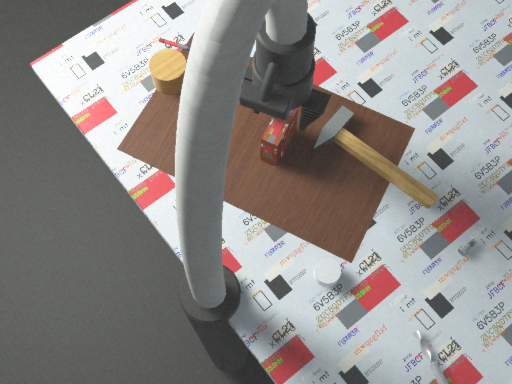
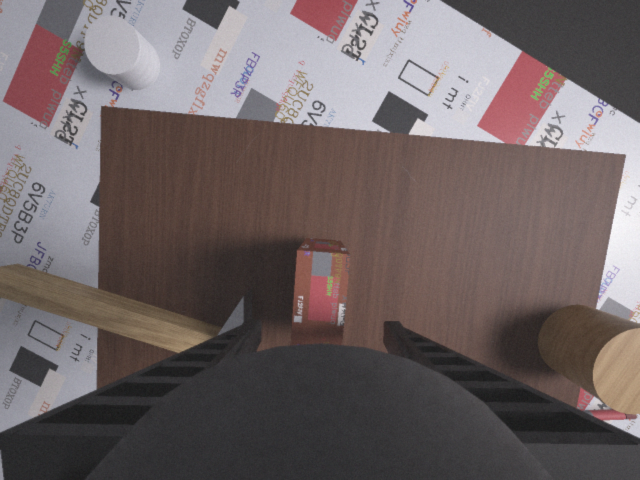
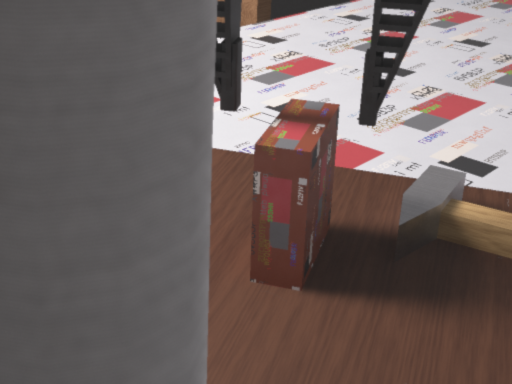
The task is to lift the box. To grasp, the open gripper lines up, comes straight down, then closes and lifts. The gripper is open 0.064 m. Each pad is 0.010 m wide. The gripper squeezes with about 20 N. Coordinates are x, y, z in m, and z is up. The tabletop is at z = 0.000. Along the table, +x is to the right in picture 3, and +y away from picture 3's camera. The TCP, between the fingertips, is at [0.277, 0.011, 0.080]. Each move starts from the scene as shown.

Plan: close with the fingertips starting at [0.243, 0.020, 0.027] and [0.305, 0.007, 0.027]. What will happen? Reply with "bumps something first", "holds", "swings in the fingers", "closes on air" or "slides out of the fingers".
holds

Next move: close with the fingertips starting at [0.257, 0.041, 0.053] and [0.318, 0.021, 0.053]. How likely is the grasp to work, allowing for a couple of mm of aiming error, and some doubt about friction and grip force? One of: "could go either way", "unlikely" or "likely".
likely

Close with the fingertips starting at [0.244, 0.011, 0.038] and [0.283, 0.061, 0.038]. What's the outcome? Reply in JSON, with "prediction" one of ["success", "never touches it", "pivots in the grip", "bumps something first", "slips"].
{"prediction": "slips"}
